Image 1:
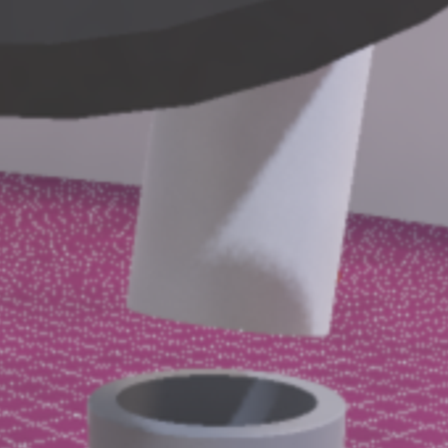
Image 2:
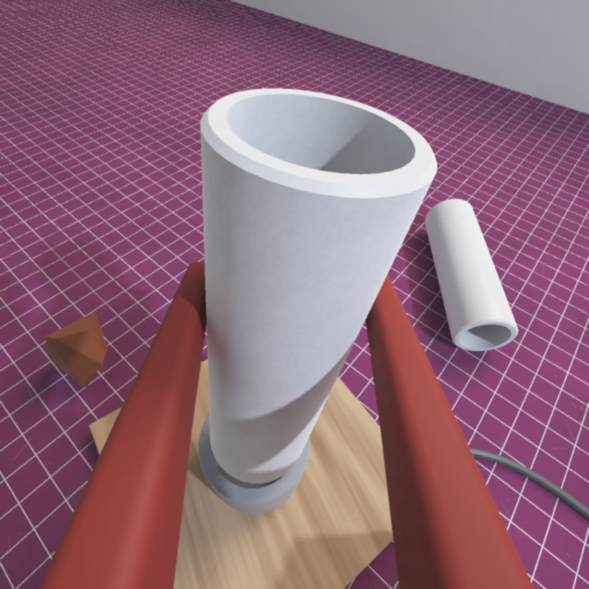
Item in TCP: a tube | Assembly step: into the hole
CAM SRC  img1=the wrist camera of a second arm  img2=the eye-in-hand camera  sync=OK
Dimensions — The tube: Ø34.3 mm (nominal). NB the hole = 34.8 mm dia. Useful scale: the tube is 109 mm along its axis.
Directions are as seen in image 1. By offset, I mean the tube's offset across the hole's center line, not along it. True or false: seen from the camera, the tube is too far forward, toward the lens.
True
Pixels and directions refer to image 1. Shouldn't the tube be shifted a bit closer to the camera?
No
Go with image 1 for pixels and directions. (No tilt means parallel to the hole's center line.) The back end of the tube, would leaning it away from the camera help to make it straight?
No
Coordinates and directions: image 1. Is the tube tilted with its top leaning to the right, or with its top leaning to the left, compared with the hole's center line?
right
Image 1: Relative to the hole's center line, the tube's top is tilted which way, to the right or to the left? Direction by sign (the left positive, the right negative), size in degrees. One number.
-6
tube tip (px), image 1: (227, 318)
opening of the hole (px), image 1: (217, 398)
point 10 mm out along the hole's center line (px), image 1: (218, 341)
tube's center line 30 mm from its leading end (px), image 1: (253, 141)
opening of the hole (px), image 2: (254, 439)
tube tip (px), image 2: (257, 432)
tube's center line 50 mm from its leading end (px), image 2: (274, 355)
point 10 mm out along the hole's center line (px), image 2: (254, 431)
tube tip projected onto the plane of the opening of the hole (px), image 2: (258, 442)
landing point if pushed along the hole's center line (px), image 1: (225, 400)
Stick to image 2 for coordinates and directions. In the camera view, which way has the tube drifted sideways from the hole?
To the right
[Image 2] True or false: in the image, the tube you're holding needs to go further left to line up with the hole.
True
